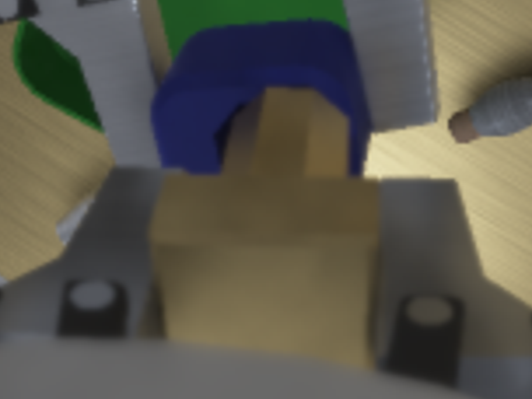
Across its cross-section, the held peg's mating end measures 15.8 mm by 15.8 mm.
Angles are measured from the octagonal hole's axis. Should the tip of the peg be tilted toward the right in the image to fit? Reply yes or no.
yes

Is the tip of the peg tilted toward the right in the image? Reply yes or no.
no

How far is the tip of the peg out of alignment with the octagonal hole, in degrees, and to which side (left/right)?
5 degrees, left

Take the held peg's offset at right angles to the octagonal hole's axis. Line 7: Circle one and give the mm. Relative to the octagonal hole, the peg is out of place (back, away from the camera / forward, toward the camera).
Forward, toward the camera, 3.8 mm

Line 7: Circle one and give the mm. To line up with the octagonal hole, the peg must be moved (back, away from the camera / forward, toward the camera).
Back, away from the camera, 3.8 mm

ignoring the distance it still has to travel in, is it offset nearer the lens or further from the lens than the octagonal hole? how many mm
nearer the lens, 3.8 mm

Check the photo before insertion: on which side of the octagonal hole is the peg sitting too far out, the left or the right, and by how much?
The right, 2.0 mm

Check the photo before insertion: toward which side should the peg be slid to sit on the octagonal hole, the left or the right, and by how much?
The left, 2.0 mm

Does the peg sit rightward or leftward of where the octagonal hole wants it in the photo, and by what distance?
Rightward, 2.0 mm
